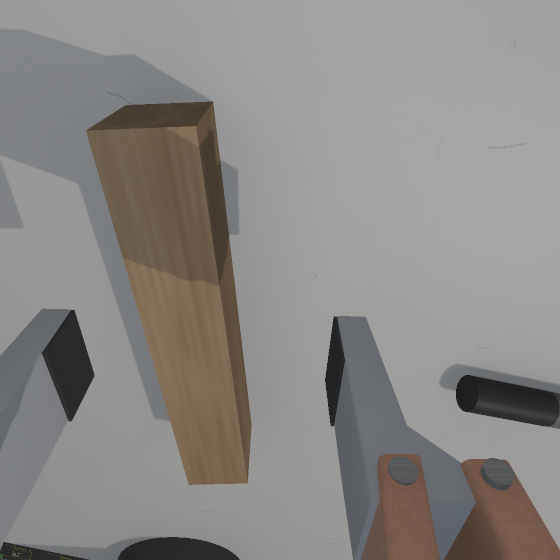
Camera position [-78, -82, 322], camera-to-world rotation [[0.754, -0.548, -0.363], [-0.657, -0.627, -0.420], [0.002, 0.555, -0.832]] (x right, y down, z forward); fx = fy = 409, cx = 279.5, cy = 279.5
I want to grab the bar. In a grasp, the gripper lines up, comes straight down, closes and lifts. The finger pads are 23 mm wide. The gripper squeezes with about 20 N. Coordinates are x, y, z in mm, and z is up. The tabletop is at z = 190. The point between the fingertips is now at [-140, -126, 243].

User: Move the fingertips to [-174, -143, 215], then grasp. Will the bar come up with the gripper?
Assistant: Yes.

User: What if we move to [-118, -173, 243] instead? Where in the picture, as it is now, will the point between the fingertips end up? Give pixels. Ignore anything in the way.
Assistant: [380, 402]

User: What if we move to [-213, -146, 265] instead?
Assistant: [77, 553]

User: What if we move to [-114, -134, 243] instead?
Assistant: [304, 313]

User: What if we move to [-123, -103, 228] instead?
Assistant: [196, 223]
